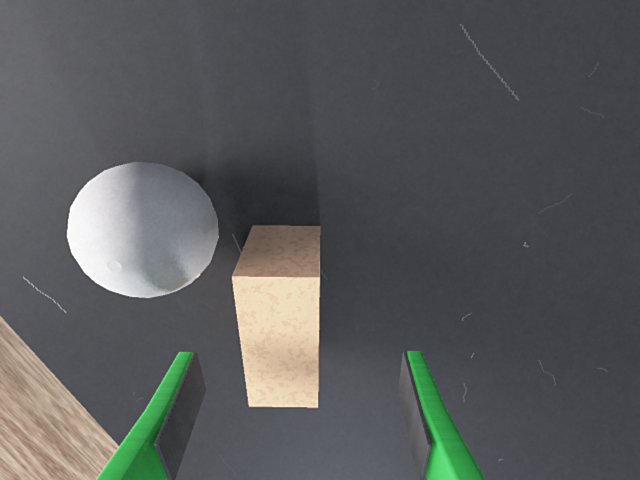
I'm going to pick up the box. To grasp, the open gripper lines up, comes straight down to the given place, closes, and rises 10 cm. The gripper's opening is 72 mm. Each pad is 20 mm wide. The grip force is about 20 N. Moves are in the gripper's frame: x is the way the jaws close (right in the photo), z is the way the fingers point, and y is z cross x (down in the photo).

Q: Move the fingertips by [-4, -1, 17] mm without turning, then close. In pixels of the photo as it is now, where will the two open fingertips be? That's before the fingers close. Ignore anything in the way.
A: [205, 335] and [383, 334]

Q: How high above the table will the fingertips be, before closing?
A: 34 mm

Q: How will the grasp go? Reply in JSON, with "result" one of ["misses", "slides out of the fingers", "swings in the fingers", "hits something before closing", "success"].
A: {"result": "success"}
